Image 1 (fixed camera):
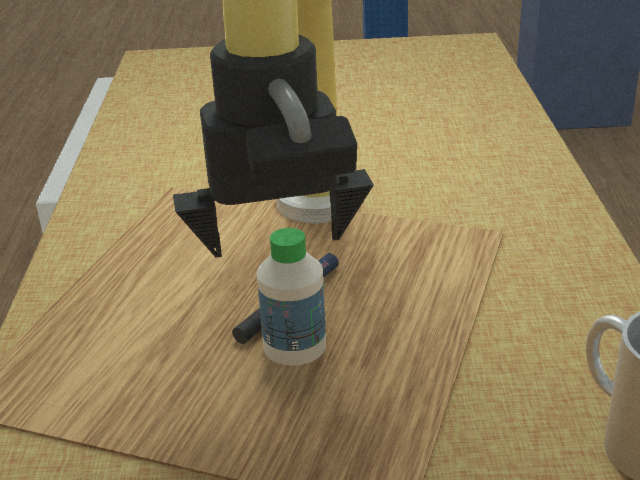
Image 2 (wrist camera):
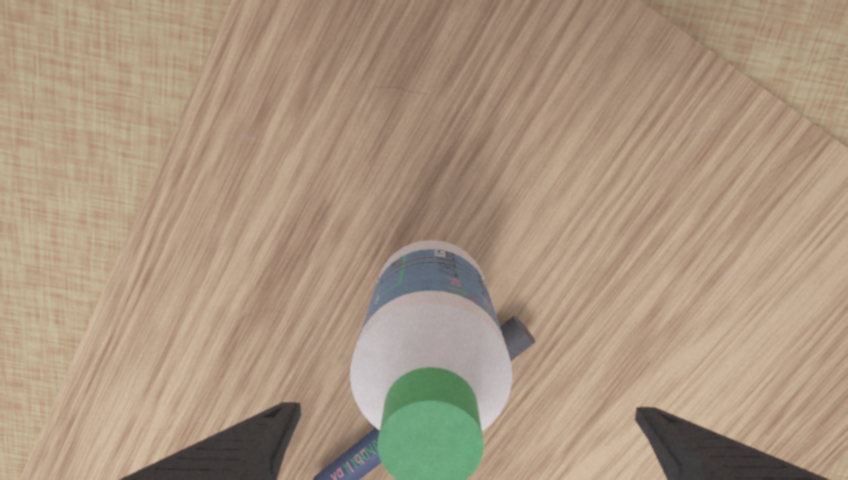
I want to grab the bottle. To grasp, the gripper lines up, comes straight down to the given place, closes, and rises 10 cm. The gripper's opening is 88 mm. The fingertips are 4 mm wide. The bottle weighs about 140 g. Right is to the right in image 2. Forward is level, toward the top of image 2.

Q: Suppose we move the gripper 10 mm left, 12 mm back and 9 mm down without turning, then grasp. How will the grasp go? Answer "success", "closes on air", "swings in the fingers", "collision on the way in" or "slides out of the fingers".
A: success
